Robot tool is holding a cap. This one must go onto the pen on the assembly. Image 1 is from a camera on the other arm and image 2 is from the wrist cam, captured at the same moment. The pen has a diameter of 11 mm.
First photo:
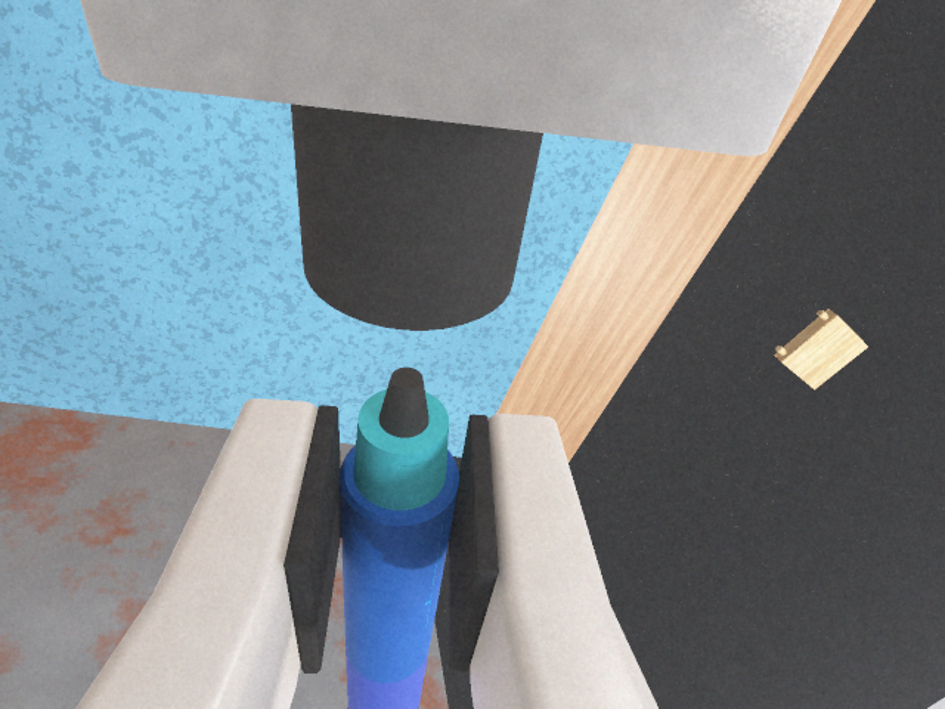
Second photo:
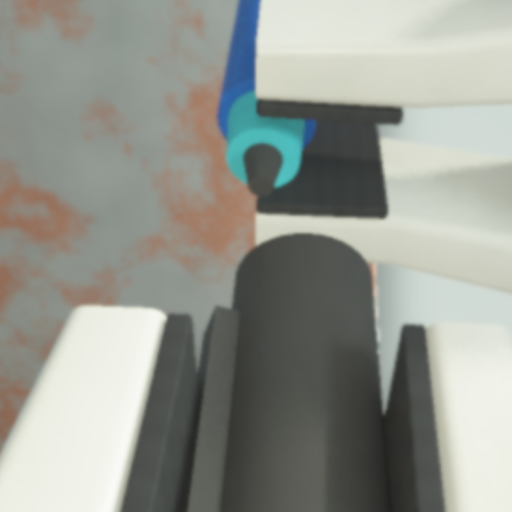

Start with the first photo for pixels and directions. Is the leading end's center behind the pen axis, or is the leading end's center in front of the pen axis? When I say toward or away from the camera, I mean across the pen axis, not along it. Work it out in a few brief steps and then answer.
The first photo: leading end at [410, 267], pen at [407, 378]
The second photo: leading end at [304, 282], pen at [260, 186]
Let g be the gap along the axis, d the offset away from the first photo's camera, and s the offset to the right in the first photo
s ≈ -0.3 mm
In the first photo it looks 8.4 mm out along the axis: 0.73 g + 0.69 d = 8.4
In the second photo it looks 6.0 mm across the axis (right is positive): -1.0 d - 0.07 s = 6.0
Solving: g = 17.2 mm, d = -6.0 mm
Answer: In front

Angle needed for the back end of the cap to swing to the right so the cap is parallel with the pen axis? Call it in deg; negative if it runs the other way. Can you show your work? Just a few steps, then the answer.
Leading end at [410, 267]
10 mm back along its center line: [419, 137]
If it were straight, that would be at [419, 137]
The difference has a component of 0.3 px to the left
At about 15.54 px/mm, that's 0.3 / 15.54 = 0.0 mm
Its back end leans asin(0.0 / 10) = 0° that way
Answer: 0
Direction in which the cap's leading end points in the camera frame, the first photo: [-0.12, 0.75, 0.65]
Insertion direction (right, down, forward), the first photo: [-0.12, 0.75, 0.65]
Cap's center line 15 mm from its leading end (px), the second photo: [302, 387]
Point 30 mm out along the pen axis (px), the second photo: [243, 366]
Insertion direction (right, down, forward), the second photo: [-0.08, -0.67, 0.74]
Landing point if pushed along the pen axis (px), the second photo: [306, 191]
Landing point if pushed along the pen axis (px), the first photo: [400, 421]

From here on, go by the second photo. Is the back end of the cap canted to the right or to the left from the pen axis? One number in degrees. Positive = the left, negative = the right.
0

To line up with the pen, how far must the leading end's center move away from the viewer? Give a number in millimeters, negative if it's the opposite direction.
-0.2

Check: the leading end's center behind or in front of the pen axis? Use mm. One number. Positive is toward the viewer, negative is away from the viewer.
-0.2
